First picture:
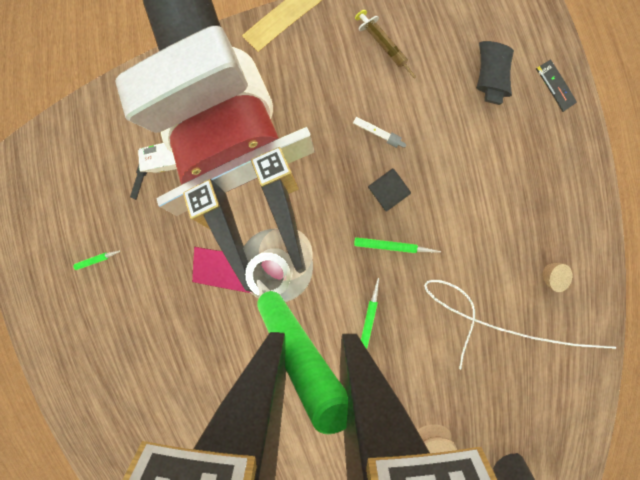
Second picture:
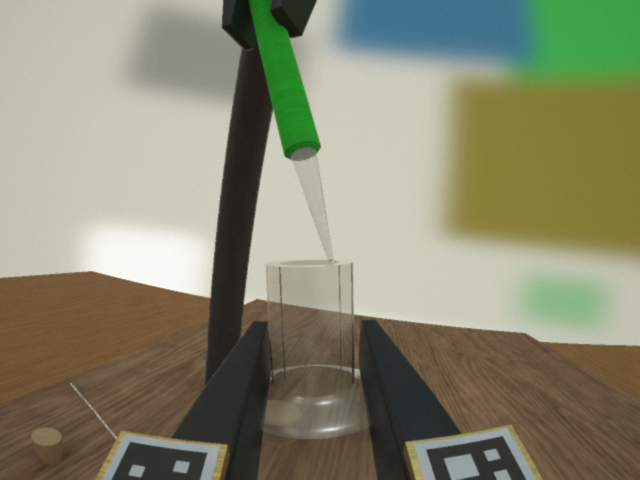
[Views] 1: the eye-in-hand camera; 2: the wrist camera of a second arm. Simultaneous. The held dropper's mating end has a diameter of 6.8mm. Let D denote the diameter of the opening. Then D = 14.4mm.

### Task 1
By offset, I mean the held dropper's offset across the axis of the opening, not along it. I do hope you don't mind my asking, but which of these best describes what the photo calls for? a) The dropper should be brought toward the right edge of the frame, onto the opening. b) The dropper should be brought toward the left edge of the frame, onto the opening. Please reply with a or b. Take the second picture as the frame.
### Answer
b

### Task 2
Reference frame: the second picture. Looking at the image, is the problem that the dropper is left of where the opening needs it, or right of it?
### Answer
It's right of it.

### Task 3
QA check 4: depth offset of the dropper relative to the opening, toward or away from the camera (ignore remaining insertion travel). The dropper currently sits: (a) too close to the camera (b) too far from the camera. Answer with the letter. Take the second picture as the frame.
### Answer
b

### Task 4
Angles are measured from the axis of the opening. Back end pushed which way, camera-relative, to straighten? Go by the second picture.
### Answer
Toward the camera.

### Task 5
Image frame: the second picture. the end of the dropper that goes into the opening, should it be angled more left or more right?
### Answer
left
